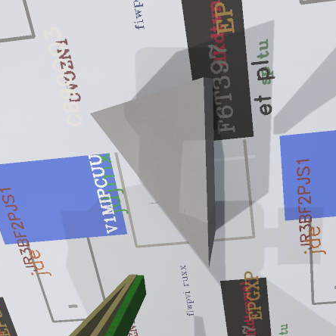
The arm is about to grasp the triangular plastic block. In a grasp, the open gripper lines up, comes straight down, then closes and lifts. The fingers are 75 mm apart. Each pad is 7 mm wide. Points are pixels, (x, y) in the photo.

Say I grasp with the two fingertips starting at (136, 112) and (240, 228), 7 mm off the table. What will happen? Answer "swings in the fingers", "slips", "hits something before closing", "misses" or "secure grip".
hits something before closing
